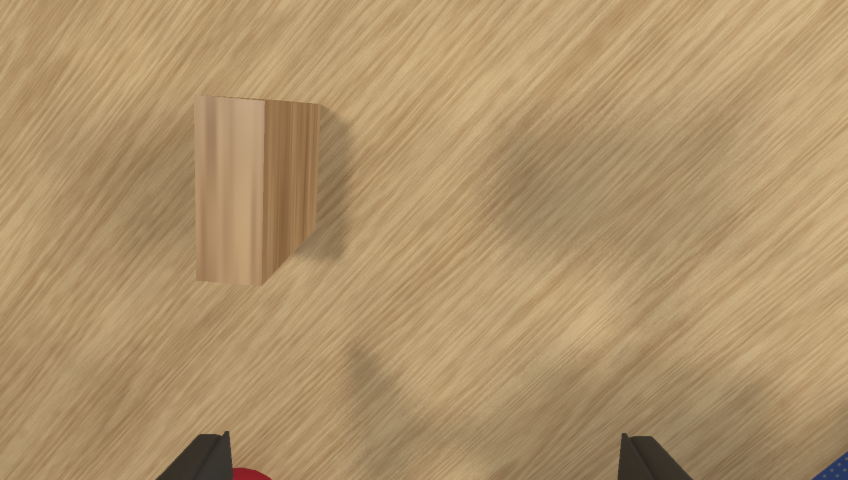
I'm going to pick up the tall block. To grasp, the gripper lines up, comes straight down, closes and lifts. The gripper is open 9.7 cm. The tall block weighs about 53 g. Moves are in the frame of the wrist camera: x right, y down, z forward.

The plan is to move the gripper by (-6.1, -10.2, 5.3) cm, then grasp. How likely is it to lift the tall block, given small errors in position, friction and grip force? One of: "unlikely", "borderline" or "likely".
likely

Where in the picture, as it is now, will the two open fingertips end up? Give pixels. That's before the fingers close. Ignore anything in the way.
(110, 101) and (388, 102)

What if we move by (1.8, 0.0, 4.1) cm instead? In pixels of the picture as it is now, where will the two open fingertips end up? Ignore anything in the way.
(332, 404) and (630, 406)

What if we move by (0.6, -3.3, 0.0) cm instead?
(256, 324) and (643, 325)

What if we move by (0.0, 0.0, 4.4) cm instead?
(278, 402) and (571, 403)

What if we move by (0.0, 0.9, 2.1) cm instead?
(257, 455) and (592, 457)

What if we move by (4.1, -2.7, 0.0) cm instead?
(393, 347) and (781, 349)

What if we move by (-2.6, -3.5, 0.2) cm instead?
(132, 312) and (514, 313)
